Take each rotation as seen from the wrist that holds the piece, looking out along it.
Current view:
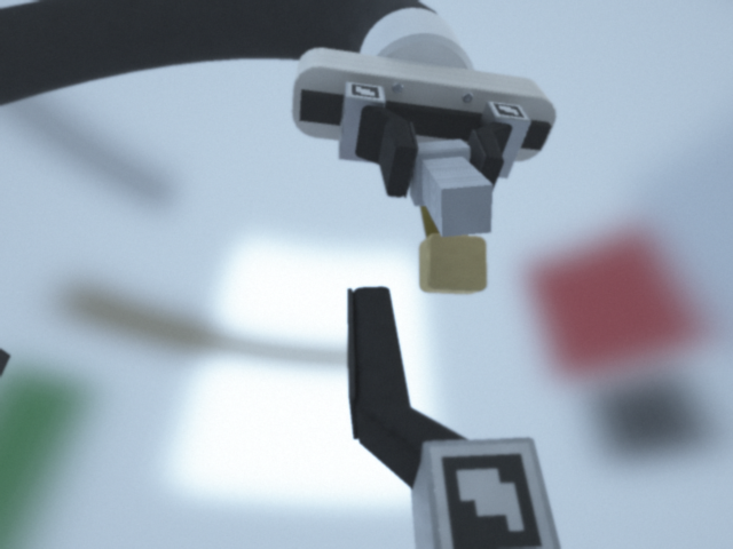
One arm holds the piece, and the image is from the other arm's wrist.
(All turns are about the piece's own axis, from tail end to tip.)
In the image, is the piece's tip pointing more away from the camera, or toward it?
Toward

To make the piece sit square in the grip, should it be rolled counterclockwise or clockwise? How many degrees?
Counterclockwise, 12°
